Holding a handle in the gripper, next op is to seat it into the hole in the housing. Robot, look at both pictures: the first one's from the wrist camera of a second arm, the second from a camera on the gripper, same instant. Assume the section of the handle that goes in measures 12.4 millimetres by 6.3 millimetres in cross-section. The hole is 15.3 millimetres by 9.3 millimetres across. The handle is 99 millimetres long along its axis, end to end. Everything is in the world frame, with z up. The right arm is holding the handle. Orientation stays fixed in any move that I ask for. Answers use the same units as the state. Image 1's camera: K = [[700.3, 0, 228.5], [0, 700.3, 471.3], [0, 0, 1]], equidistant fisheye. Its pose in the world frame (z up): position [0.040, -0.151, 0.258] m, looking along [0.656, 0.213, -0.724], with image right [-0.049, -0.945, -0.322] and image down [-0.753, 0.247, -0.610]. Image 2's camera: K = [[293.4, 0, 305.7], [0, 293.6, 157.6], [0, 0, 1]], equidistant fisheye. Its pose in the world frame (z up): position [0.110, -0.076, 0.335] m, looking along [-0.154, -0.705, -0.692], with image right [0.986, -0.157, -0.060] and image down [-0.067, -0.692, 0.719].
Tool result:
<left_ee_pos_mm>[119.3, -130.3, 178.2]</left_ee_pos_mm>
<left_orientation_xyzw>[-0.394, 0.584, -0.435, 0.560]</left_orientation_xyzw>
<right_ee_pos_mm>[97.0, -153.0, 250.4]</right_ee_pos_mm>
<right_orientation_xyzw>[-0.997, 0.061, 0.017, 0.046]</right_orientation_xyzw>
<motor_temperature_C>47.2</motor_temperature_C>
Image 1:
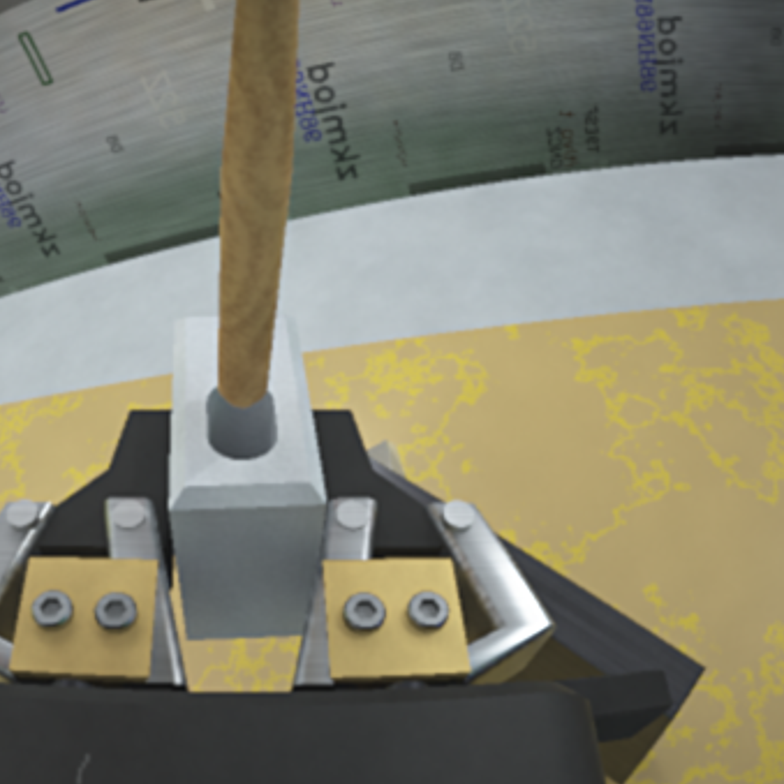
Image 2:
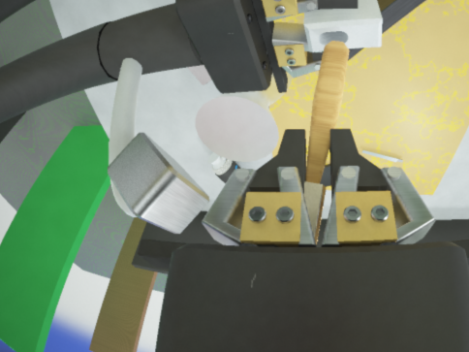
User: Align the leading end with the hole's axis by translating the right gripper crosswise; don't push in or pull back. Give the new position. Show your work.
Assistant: Now at [97.0, -153.0, 250.4]
Move by [-1.8, 0.3, 0.1]
x: 97.0 - 1.8 = 95.2
y: -153.0 + 0.3 = -152.7
z: 250.4 + 0.1 = 250.5
Answer: [95.2, -152.7, 250.5]

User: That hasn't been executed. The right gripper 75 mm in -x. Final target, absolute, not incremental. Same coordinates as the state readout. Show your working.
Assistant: Now at [97.0, -153.0, 250.4]
Move by [-75.0, 0.0, 0.0]
x: 97.0 - 75.0 = 22.0
y: -153.0 + 0.0 = -153.0
z: 250.4 + 0.0 = 250.4
Answer: [22.0, -153.0, 250.4]
